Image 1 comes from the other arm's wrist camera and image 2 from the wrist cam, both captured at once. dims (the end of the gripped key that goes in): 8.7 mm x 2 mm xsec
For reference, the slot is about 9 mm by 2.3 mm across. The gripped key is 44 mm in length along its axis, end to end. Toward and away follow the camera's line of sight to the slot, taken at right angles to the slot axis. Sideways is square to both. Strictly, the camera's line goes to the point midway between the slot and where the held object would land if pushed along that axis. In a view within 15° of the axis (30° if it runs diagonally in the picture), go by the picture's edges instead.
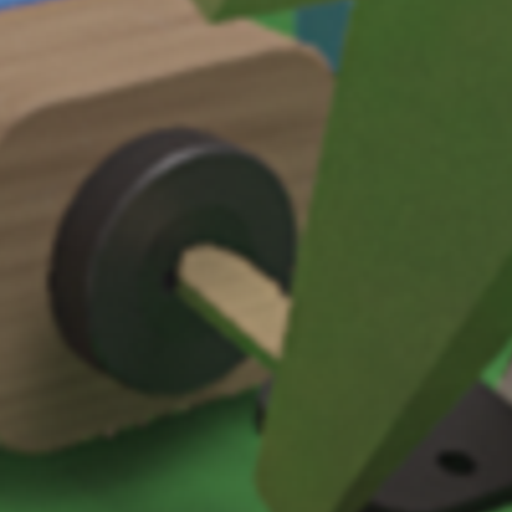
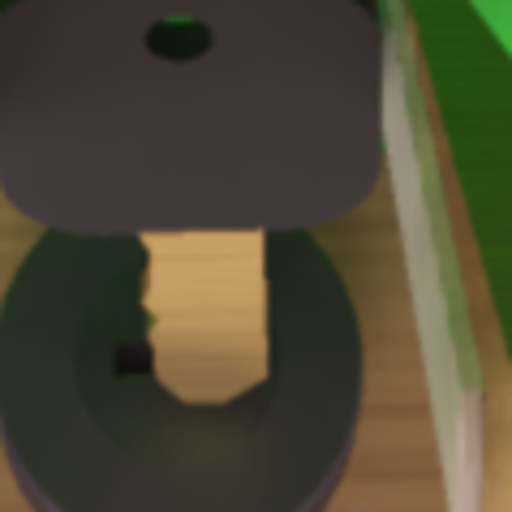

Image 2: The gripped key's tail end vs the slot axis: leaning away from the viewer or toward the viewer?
Away
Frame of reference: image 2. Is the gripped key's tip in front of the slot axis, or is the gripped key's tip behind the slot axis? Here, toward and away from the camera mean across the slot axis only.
In front
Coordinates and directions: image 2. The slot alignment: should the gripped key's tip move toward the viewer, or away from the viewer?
Away
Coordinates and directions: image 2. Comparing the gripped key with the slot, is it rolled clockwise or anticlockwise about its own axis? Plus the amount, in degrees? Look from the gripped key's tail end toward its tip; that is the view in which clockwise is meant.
Clockwise, 1.7°
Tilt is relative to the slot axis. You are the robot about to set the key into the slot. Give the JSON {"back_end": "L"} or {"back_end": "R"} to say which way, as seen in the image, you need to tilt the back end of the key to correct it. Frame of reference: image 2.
{"back_end": "R"}
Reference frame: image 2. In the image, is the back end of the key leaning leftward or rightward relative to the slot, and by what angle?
Leftward, 3.0°
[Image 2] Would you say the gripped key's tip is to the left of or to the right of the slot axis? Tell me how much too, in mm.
Right, 2.0 mm
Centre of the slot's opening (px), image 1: (196, 273)
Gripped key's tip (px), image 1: (194, 257)
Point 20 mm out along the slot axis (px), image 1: (321, 339)
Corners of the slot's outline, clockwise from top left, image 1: (160, 273), (232, 252), (232, 274), (160, 295)
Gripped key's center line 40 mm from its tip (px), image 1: (459, 481)
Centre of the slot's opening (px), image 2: (177, 356)
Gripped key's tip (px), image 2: (204, 388)
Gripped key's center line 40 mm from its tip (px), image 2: (177, 8)
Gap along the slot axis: 2.0 mm
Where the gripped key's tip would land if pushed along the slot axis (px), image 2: (204, 397)
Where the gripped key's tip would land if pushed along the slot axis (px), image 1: (182, 251)
